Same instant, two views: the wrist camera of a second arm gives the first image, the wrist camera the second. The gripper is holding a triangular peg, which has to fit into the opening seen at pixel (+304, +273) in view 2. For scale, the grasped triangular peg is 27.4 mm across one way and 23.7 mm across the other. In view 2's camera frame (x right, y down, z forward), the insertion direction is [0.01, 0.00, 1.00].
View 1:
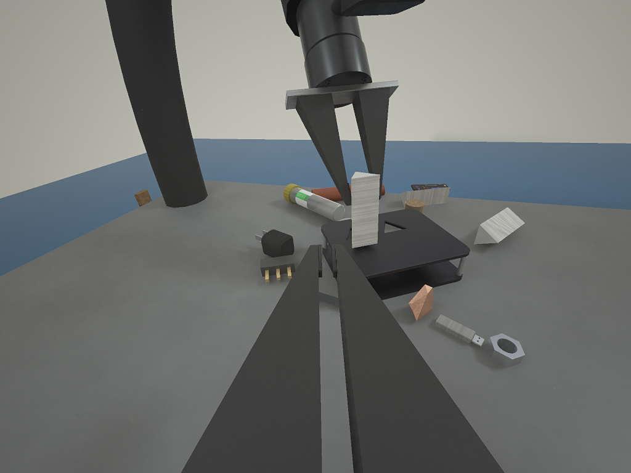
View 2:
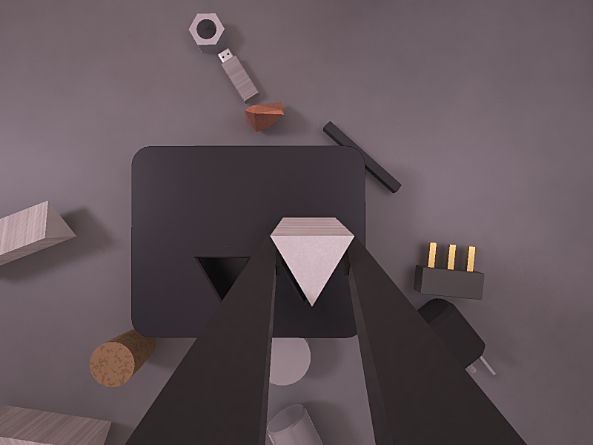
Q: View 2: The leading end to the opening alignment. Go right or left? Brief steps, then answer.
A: Leading end at (309, 232), opening at (304, 273)
Gap along the axis ≈ 3.1 mm
Pushed straight in, it lands at (308, 232)
Its miss has a component of 4.6 px right
Scale that way ≈ 1.85 px/mm
Offset = 4.6 / 1.85 = 2.5 mm
Answer: Left
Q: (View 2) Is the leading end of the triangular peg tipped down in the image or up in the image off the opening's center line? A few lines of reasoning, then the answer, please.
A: Leading end at (309, 232)
50 mm back along its center line: (310, 249)
If it were straight, that would be at (312, 235)
The difference has a component of 13.6 px down in the image
At about 2.6 px/mm, that's 13.6 / 2.6 = 5.2 mm
Its tail end leans asin(5.2 / 50) = 6° that way, so its leading end points up in the image
Answer: Up
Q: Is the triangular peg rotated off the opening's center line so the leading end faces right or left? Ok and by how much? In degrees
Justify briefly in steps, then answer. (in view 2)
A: Leading end at (309, 232)
50 mm back along its center line: (310, 249)
If it were straight, that would be at (312, 235)
The difference has a component of 1.8 px left
At about 2.6 px/mm, that's 1.8 / 2.6 = 0.7 mm
Its tail end leans asin(0.7 / 50) = 1° that way, so its leading end points right
Answer: Right, 1 degree
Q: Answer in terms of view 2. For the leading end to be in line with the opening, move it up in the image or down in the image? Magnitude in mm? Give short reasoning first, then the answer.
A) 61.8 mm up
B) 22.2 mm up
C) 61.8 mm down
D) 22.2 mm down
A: Leading end at (309, 232), opening at (304, 273)
Gap along the axis ≈ 3.1 mm
Pushed straight in, it lands at (308, 232)
Its miss has a component of 41.0 px up in the image
Scale that way ≈ 1.85 px/mm
Offset = 41.0 / 1.85 = 22.2 mm
Answer: D
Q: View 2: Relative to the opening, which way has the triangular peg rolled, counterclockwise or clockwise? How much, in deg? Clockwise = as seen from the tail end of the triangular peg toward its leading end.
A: 0 degrees
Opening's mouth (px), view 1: (355, 233)
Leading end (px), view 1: (361, 242)
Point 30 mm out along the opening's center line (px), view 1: (356, 209)
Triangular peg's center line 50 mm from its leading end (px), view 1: (361, 195)
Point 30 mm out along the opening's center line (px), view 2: (305, 282)
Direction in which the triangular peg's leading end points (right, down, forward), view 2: [0.02, -0.10, 0.99]
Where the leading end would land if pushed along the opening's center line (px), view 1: (361, 244)
